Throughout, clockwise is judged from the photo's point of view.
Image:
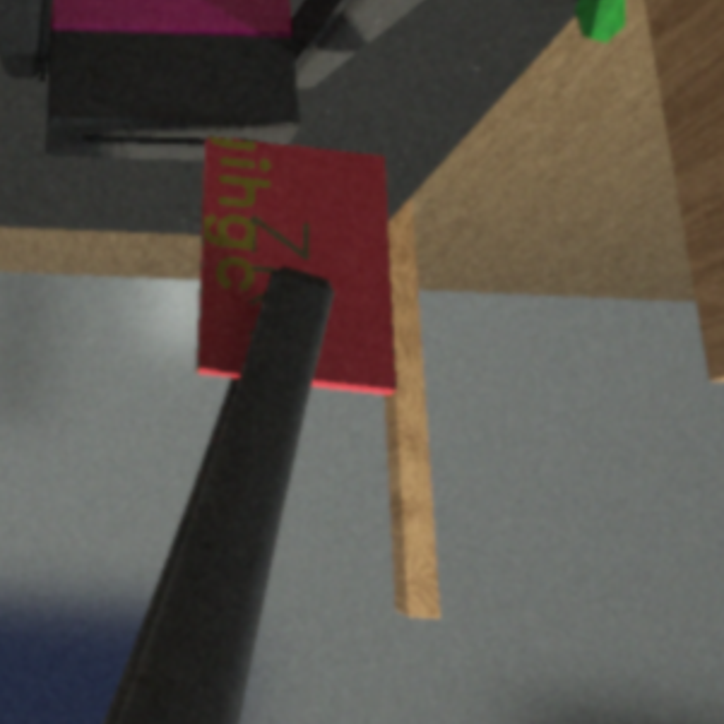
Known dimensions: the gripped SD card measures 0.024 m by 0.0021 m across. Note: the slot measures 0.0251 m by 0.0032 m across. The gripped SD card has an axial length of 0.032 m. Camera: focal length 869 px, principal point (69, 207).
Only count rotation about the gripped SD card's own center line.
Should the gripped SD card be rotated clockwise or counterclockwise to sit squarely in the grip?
counterclockwise
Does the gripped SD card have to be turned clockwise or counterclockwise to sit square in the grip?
counterclockwise
